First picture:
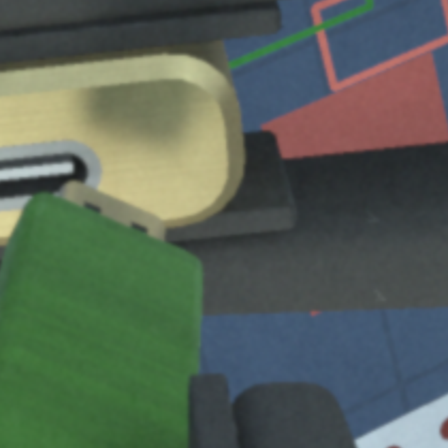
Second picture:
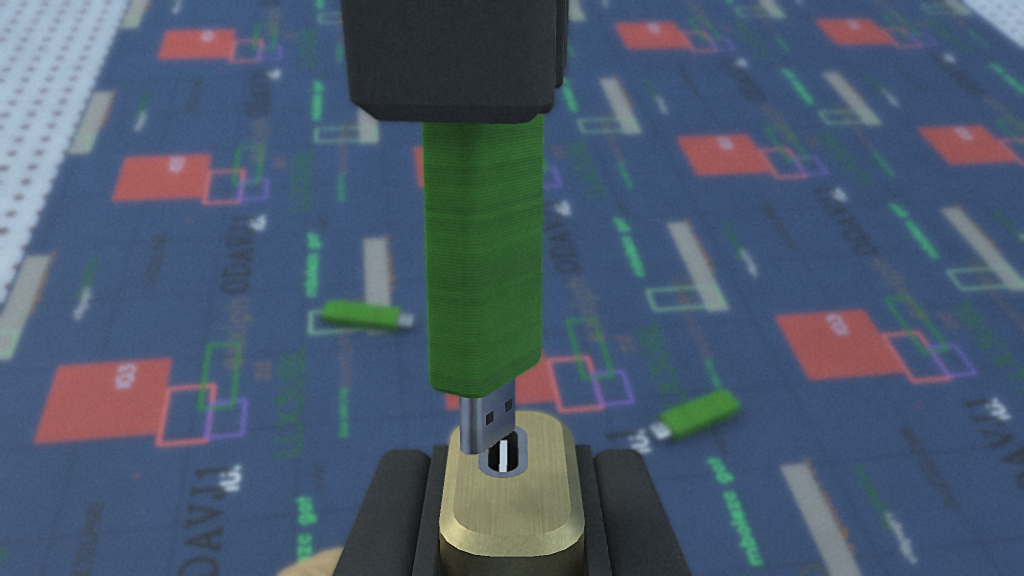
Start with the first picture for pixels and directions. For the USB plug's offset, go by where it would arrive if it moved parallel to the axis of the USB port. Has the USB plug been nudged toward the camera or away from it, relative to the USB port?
Away from it

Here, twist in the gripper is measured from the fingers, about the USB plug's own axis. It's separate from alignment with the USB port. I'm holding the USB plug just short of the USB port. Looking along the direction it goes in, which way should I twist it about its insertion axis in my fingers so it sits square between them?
Counterclockwise

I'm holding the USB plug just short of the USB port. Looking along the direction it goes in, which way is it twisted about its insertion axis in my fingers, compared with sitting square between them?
Clockwise

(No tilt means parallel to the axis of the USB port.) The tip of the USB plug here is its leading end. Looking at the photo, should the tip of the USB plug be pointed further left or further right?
It should be pointed further left.

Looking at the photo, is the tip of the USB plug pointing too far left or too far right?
It's pointing too far right.

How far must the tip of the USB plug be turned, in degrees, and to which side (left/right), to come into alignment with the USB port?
5.5 degrees, left

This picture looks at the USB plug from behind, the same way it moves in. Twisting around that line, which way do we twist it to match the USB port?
Counterclockwise.

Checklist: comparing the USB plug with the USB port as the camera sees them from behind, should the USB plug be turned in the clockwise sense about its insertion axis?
No

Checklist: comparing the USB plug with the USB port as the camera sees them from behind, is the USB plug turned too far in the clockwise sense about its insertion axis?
Yes

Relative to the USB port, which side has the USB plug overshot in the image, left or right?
Right

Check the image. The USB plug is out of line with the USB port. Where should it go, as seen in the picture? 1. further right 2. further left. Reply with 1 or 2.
2
